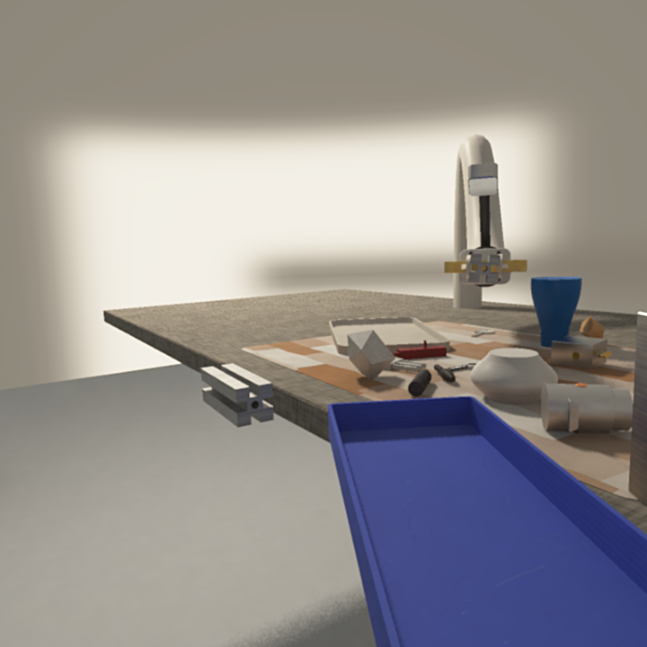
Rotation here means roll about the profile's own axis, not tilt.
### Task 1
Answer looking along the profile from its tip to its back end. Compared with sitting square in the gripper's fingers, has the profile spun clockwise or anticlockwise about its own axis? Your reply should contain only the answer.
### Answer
clockwise
